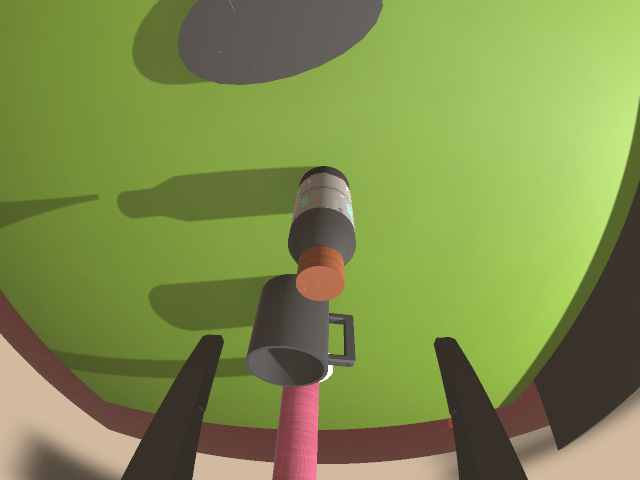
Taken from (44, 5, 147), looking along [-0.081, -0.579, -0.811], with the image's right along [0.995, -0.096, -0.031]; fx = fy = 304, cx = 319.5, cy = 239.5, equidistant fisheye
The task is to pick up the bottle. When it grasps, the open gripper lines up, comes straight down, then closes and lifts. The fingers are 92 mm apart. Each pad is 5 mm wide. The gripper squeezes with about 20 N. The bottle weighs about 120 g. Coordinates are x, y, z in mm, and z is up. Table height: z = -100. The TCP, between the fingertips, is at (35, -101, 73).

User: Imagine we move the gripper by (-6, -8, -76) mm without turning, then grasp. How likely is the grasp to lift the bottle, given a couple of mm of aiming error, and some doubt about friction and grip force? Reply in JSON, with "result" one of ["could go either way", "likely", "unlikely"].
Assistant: {"result": "could go either way"}

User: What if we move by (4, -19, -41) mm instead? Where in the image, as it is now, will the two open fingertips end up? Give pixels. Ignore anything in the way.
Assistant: (257, 300) and (419, 301)

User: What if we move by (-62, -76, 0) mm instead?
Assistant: (178, 398) and (313, 413)

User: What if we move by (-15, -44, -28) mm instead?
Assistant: (234, 343) and (386, 347)

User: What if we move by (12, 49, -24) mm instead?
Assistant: (231, 209) and (466, 211)
